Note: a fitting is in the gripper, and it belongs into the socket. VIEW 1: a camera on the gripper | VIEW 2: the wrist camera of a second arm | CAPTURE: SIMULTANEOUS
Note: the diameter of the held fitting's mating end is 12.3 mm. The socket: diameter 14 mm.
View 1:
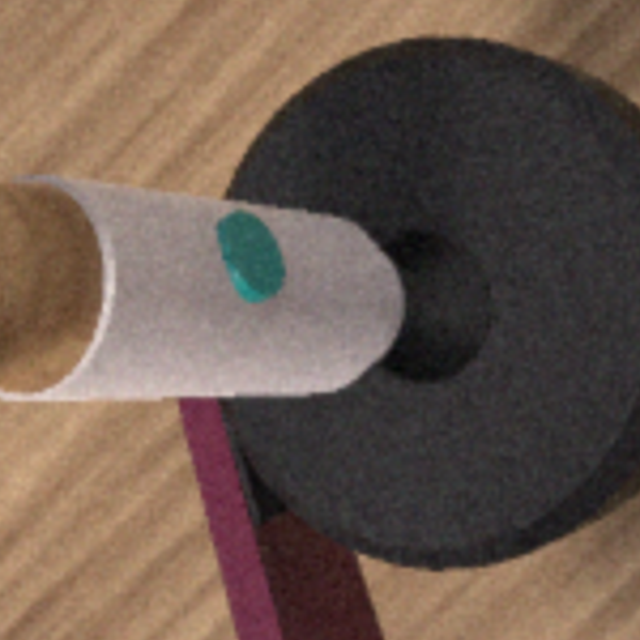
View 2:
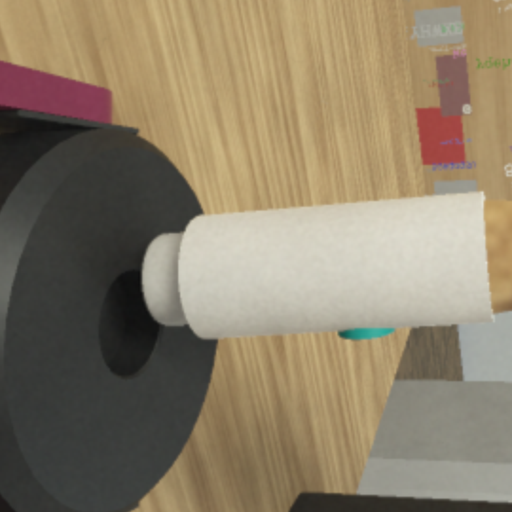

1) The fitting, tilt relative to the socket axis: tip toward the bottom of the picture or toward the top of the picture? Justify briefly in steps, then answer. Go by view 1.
Tip at (351, 305)
30 mm back along its center line: (146, 293)
If it were straight, that would be at (176, 315)
The difference has a component of 23.8 px toward the top of the picture
At about 12.76 px/mm, that's 23.8 / 12.76 = 1.9 mm
Its back end leans asin(1.9 / 30) = 4° that way, so its tip points toward the bottom of the picture
Final answer: Down
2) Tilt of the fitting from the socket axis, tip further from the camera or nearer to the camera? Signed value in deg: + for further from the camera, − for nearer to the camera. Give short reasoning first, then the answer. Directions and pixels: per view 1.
Tip at (351, 305)
30 mm back along its center line: (146, 293)
If it were straight, that would be at (176, 315)
The difference has a component of 30.0 px further from the camera
At about 10.83 px/mm, that's 30.0 / 10.83 = 2.8 mm
Its back end leans asin(2.8 / 30) = 5° that way, so its tip points nearer to the camera
Final answer: -5
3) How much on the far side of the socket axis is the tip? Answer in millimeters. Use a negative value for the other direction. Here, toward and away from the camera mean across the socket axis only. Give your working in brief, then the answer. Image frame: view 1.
View 1: tip at (351, 305), socket at (421, 306)
View 2: tip at (164, 279), socket at (134, 322)
Let g be the gap along the axis, d the offset away from view 1's camera, and s the offset downward in view 1
s ≈ -0.5 mm
In view 1 it looks 6.7 mm out along the axis: 0.42 g + 0.91 d = 6.7
In view 2 it looks 3.3 mm out along the axis: 0.84 g + 0.04 d - 0.54 s = 3.3
Solving: g = 3.3 mm, d = 5.8 mm
Final answer: 5.8
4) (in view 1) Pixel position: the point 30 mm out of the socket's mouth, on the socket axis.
(262, 316)
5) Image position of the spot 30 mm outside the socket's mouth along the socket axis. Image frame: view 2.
(351, 329)
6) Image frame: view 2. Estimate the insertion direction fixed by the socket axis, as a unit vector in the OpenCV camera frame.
[-0.97, 0.01, 0.23]
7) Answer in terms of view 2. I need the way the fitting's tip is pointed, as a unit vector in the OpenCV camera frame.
[-0.99, 0.08, 0.15]
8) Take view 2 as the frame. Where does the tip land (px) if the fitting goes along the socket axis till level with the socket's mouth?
(142, 279)
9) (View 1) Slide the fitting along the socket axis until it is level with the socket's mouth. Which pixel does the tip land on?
(367, 304)
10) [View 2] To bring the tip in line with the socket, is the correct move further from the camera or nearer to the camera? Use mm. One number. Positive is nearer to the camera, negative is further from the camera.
1.2
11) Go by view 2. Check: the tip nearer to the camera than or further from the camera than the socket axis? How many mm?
1.2 mm further
